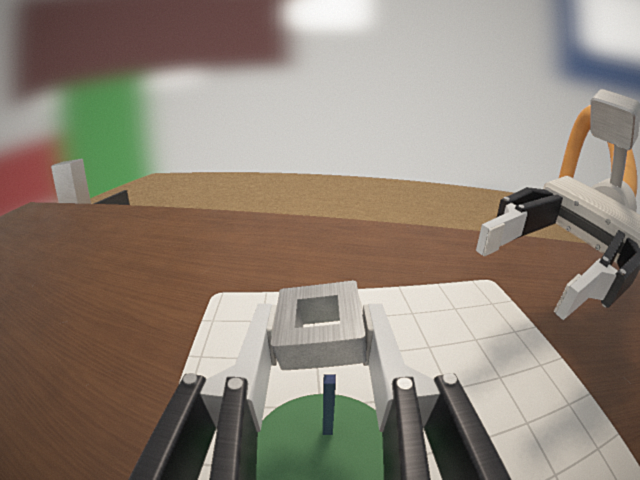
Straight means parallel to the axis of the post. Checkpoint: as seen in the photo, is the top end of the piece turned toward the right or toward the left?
left
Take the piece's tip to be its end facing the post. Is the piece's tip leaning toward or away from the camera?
It's leaning away from the camera.
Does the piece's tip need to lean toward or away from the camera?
It needs to lean toward the camera.
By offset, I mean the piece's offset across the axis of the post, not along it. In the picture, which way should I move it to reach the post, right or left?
right
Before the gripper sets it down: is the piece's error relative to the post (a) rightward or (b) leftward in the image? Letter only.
b
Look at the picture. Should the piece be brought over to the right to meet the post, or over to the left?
right
